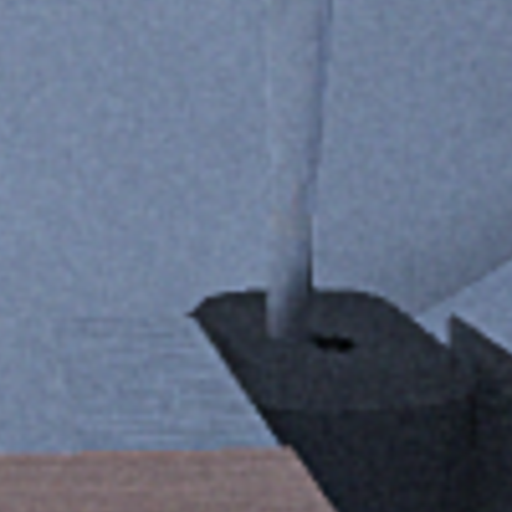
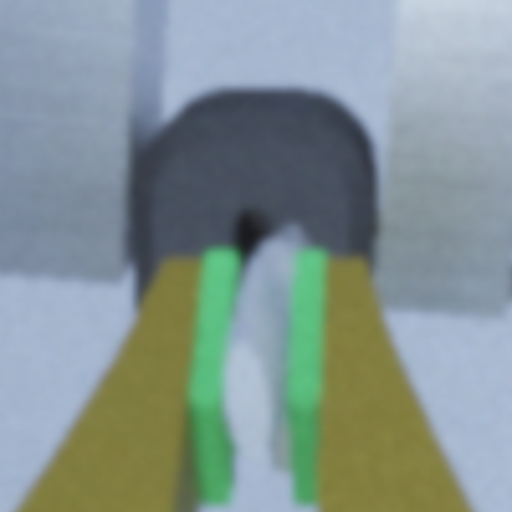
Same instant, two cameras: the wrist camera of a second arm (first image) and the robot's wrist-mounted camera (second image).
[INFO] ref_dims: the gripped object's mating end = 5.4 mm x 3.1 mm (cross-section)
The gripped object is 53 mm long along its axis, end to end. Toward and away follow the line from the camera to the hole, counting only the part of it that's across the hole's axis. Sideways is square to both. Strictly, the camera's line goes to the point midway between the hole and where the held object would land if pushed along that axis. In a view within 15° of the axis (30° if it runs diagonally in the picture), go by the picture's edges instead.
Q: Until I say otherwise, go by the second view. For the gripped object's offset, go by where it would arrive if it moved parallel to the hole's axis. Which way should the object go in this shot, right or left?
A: It should go left.
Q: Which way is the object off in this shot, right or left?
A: It's off to the right.
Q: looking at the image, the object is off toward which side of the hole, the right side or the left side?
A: the right side
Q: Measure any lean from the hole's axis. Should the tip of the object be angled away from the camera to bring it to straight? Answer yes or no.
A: no
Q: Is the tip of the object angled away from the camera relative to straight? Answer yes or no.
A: yes
